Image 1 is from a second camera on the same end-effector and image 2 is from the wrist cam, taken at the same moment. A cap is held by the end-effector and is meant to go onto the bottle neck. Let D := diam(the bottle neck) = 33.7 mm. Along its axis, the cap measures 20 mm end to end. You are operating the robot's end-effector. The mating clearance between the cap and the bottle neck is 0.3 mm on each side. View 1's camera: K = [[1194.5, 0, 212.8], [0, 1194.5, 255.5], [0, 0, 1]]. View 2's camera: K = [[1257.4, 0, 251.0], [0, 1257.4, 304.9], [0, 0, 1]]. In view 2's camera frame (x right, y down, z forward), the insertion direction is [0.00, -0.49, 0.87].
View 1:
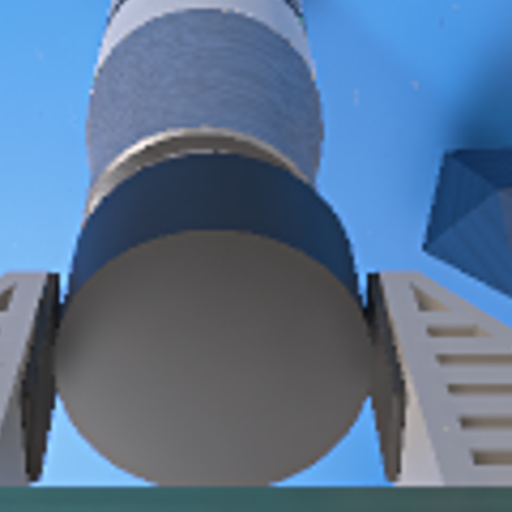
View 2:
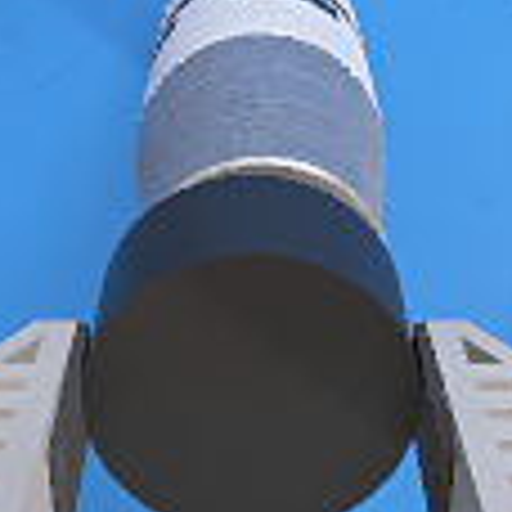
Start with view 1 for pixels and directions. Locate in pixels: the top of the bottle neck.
(202, 241)
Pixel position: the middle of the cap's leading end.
(213, 280)
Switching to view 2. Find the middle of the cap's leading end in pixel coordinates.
(251, 311)
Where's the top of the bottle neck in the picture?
(262, 278)
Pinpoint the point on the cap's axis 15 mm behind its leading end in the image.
(251, 377)
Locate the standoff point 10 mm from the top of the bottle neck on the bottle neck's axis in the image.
(263, 317)
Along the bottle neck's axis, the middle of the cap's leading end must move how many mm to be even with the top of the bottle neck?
9.7 mm
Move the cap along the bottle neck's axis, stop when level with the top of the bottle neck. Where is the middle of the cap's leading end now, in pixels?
(251, 274)
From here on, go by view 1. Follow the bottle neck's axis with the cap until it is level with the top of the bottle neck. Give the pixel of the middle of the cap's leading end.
(213, 244)
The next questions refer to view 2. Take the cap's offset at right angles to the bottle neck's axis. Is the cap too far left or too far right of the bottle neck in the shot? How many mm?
Left, 1.5 mm
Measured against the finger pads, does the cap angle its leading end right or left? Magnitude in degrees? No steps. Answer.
0°
